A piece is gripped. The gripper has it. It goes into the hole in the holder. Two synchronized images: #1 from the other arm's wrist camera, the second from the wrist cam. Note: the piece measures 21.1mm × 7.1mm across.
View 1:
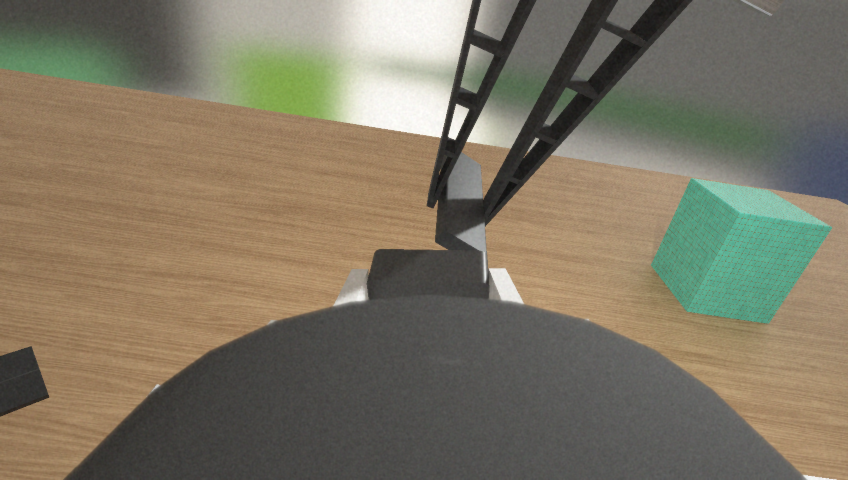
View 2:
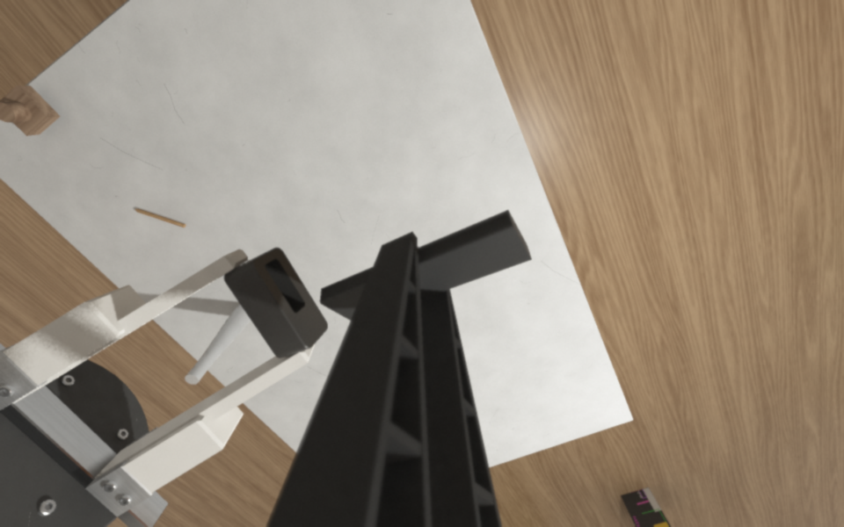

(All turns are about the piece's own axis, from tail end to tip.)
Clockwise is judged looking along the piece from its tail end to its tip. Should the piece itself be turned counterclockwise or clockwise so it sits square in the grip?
clockwise
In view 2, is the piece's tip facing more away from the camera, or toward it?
away
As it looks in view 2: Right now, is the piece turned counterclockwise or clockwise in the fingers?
counterclockwise
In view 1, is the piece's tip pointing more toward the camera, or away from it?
toward
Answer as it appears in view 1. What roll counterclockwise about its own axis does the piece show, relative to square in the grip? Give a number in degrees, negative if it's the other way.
-12.5
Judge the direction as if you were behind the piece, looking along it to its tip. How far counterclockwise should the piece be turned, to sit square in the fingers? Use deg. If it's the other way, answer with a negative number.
-12.5
